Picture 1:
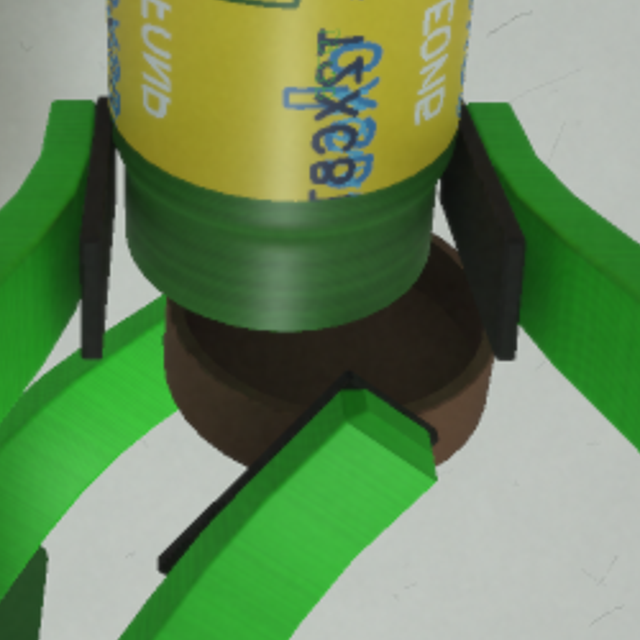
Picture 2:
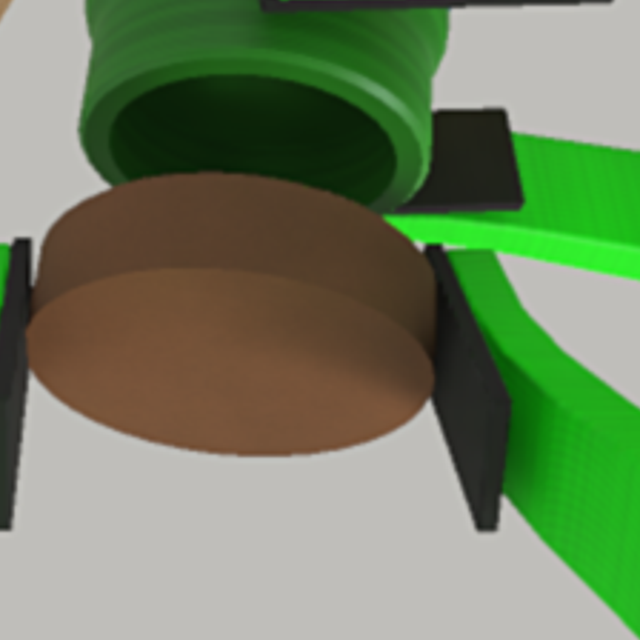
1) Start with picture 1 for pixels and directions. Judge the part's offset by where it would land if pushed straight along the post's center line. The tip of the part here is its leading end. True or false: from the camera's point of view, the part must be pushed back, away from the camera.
False
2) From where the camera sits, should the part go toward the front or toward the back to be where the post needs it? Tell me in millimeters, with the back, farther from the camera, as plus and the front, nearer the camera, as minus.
-1.0 mm
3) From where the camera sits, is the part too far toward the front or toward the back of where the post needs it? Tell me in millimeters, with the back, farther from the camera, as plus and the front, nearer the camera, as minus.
+1.0 mm
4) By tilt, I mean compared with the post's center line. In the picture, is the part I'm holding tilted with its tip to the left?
No
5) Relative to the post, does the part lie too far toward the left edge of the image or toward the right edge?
It lies too far toward the right edge.
